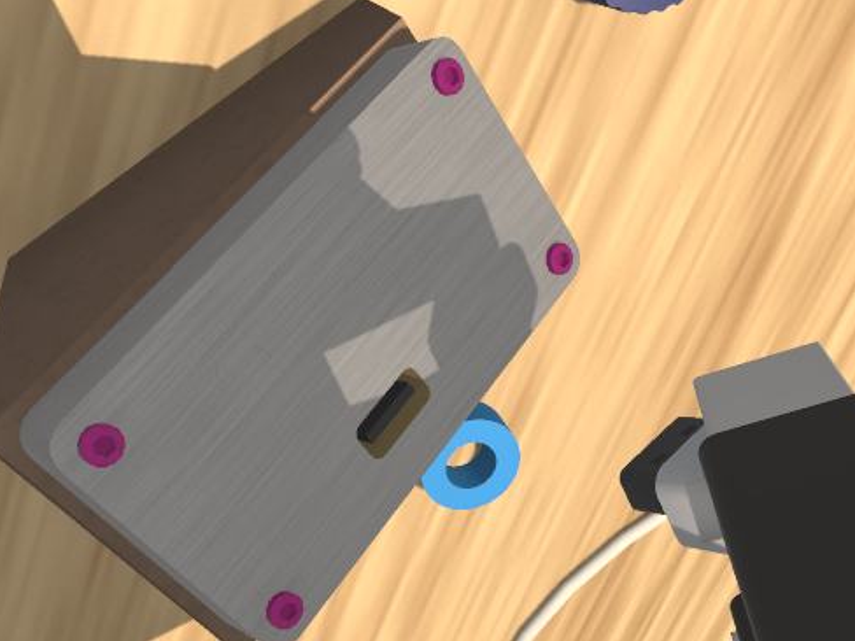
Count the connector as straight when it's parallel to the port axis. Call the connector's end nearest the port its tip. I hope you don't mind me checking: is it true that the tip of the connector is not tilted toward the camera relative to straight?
Yes
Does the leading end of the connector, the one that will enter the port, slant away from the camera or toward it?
away
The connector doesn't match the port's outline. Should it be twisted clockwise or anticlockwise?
anticlockwise
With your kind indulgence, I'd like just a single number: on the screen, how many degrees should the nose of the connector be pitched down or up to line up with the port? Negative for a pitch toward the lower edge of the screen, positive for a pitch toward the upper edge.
+4°
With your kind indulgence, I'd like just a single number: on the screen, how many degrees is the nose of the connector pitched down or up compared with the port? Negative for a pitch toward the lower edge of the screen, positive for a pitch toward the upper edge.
-4°
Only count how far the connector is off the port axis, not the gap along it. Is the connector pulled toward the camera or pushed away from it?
pushed
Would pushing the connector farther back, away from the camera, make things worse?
Yes
